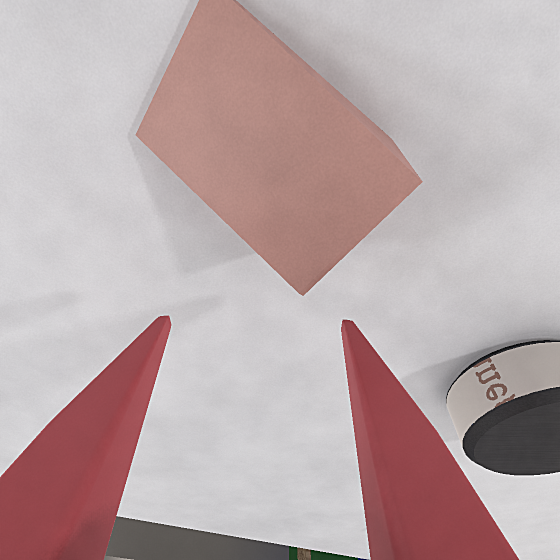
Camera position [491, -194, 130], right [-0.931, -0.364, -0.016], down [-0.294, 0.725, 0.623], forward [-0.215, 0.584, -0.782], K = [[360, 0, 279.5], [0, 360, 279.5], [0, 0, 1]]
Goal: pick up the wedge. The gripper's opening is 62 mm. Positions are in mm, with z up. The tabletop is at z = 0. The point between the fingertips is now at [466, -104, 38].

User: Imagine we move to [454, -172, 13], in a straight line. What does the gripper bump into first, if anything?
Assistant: The wedge
